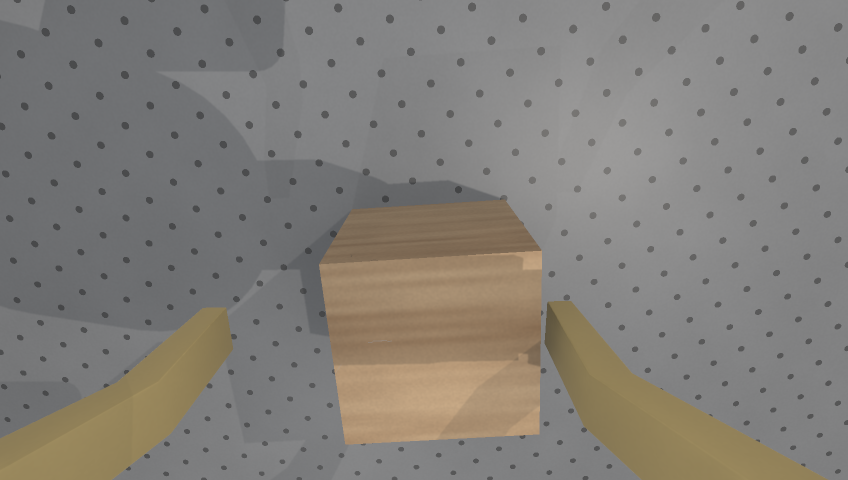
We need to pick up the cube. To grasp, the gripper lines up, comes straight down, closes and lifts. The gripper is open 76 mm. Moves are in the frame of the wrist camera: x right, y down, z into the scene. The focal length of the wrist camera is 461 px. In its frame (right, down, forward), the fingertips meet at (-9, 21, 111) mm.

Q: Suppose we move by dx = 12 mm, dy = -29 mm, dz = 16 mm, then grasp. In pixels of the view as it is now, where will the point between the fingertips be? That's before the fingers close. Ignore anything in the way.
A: (435, 209)

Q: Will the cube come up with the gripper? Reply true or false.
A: true

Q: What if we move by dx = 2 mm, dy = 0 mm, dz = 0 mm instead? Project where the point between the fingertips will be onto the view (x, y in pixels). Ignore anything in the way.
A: (394, 326)

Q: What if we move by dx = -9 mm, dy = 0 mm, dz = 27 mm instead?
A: (363, 309)
